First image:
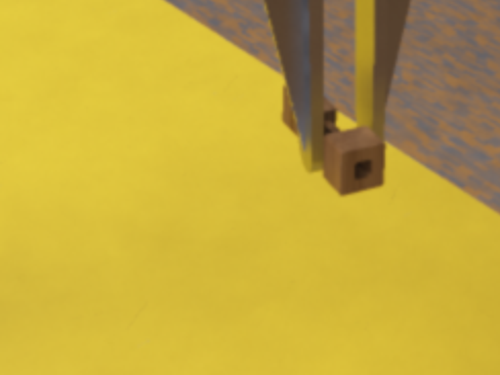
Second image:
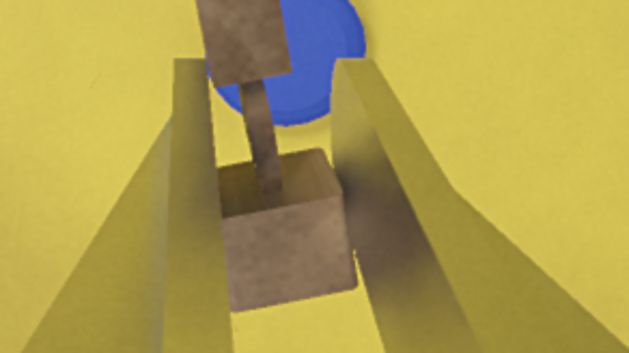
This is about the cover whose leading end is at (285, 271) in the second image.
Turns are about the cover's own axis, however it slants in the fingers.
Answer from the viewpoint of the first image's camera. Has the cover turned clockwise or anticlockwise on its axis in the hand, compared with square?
Clockwise

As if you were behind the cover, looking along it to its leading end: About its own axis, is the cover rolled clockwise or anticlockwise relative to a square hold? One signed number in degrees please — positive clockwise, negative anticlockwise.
-2.6

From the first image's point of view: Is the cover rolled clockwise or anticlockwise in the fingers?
Clockwise
